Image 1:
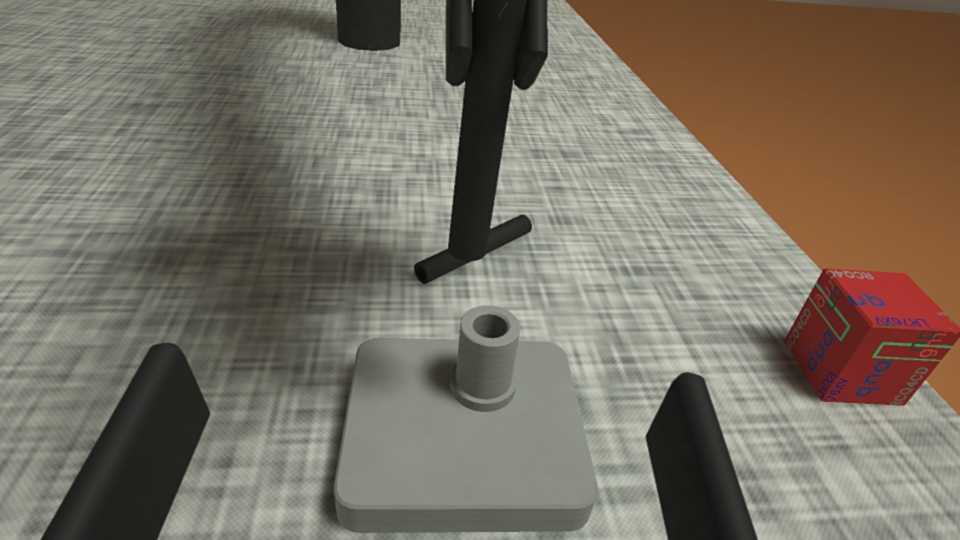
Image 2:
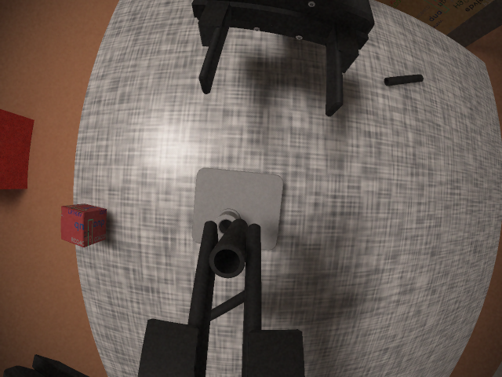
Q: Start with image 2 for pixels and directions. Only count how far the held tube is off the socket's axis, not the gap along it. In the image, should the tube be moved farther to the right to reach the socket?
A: No
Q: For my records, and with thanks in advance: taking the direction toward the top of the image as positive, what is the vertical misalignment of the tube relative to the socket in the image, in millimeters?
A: +7 mm
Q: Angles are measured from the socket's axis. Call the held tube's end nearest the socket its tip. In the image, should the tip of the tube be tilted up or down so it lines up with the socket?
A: up
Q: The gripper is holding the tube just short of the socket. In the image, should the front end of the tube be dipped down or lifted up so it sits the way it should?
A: up
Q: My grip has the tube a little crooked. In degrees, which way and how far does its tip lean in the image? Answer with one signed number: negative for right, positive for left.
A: -1.8°
